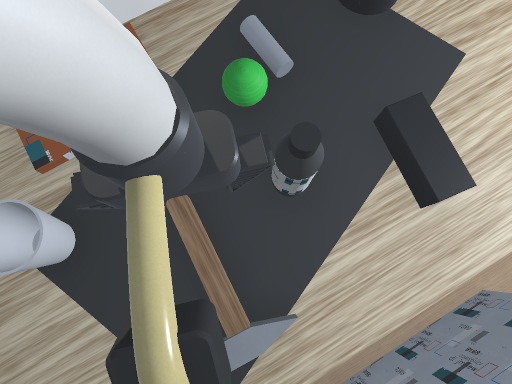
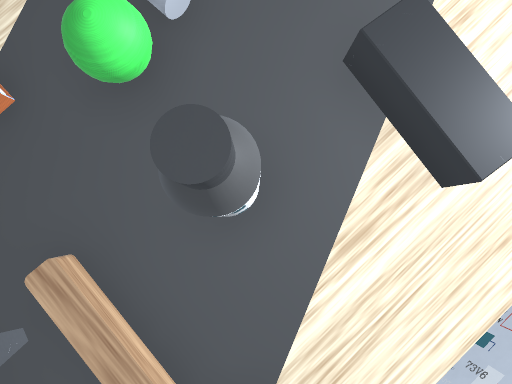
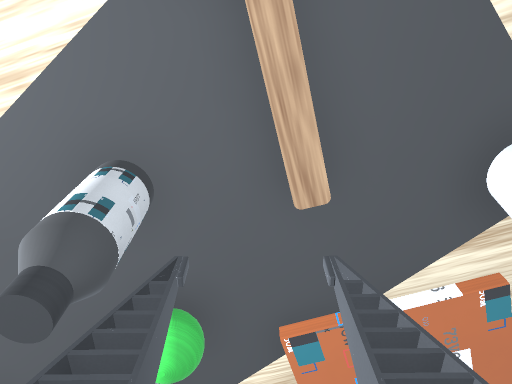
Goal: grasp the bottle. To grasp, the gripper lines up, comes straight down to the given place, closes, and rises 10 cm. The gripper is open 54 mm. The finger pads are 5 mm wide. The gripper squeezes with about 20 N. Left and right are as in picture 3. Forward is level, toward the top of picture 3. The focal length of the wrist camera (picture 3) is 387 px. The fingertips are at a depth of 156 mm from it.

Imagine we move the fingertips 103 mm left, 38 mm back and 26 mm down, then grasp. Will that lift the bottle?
Yes.
